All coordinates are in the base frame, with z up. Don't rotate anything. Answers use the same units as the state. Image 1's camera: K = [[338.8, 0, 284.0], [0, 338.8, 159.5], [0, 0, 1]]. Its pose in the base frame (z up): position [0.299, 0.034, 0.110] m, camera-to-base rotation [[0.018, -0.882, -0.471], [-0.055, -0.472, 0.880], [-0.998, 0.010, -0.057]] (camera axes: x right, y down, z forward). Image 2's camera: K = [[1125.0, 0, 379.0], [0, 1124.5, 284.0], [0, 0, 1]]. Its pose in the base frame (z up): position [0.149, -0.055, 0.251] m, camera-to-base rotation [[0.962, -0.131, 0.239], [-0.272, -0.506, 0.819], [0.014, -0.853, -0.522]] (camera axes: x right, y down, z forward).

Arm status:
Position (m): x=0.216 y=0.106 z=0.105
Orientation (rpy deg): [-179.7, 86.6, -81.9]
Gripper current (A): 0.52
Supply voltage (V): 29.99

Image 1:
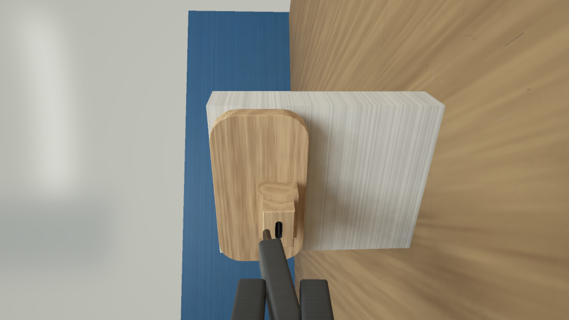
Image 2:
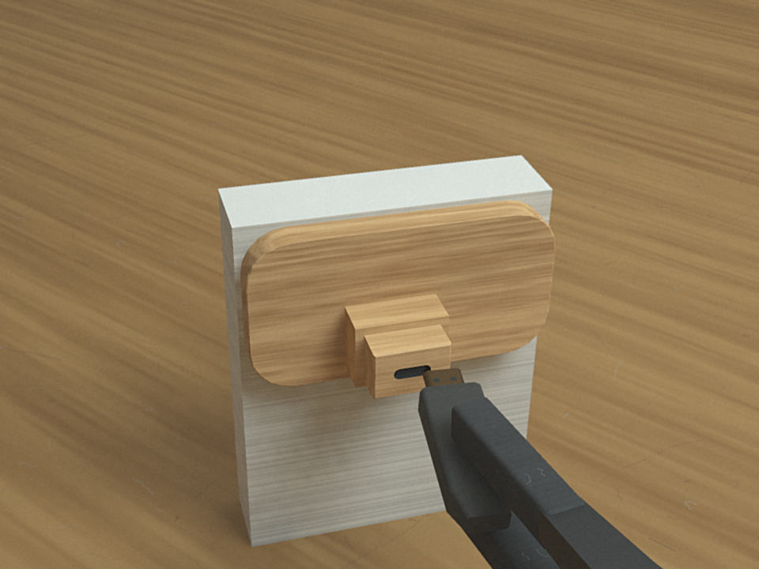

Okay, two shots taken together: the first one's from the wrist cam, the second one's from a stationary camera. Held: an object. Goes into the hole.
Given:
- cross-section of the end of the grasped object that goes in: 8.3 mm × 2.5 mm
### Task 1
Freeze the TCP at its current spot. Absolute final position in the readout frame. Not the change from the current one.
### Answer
x=0.216 y=0.106 z=0.105
